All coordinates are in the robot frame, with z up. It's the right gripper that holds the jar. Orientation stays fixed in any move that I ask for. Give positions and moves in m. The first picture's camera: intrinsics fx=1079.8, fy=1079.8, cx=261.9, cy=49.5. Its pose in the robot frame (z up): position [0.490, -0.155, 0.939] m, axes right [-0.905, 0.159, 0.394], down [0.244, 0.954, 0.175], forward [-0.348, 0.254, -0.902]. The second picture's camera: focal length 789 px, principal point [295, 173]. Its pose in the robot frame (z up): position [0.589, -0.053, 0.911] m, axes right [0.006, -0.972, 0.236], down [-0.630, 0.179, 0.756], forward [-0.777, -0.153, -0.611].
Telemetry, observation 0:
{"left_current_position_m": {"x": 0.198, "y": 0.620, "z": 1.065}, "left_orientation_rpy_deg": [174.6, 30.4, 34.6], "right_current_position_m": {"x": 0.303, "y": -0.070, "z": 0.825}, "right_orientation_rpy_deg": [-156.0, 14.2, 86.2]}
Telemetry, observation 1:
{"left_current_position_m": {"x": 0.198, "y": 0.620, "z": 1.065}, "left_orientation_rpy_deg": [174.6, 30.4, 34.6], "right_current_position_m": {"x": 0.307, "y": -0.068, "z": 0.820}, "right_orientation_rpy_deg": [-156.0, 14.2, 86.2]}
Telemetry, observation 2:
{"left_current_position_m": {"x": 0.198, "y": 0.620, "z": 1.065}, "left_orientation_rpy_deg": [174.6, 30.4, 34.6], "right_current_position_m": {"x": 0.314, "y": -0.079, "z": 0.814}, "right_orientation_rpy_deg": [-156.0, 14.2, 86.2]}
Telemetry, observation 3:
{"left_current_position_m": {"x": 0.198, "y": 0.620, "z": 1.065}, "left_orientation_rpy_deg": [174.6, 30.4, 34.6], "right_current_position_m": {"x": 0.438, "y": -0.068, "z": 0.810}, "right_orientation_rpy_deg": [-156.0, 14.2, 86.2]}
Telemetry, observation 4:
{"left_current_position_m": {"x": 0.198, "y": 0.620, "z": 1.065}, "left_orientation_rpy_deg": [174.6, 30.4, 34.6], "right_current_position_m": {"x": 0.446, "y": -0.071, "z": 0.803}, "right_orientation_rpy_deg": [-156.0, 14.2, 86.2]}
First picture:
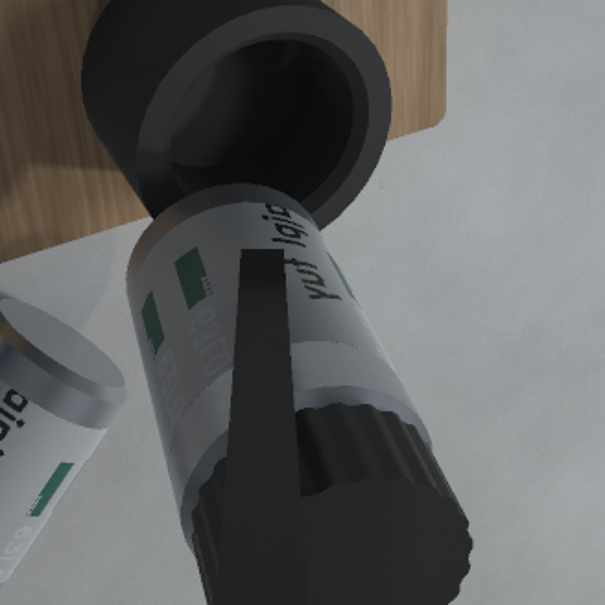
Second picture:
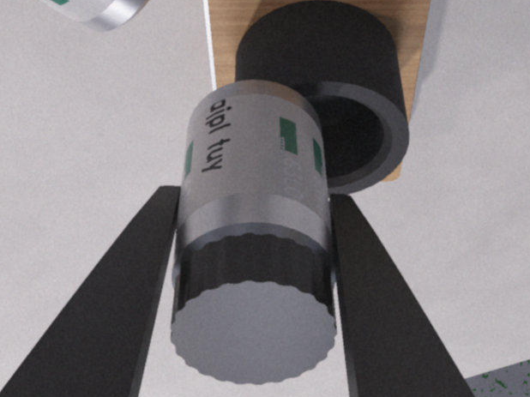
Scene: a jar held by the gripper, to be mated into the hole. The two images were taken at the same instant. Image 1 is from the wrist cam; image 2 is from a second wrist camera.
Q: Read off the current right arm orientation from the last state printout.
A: [-156.0, 14.2, 86.2]
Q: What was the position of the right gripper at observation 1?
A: {"x": 0.307, "y": -0.068, "z": 0.820}
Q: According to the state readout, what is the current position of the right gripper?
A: {"x": 0.446, "y": -0.071, "z": 0.803}
